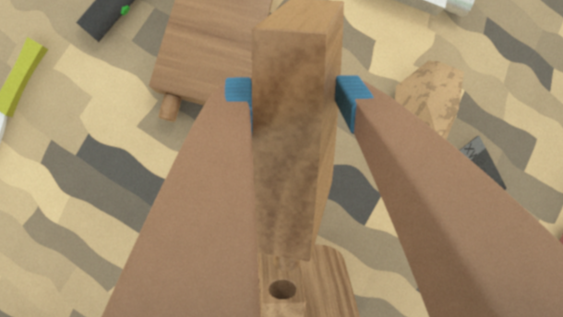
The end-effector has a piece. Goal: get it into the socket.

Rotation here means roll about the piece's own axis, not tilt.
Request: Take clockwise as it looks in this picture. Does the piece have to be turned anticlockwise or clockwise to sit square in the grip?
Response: Anticlockwise
